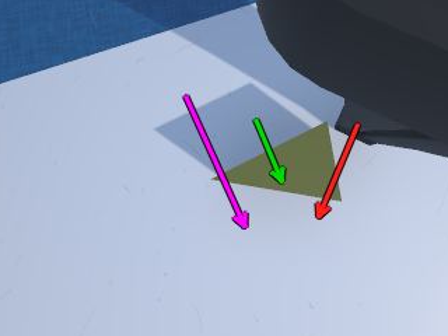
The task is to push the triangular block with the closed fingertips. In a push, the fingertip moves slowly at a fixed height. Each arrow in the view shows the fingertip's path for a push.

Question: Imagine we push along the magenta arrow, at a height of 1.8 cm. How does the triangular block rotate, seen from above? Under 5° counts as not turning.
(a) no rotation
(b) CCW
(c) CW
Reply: b
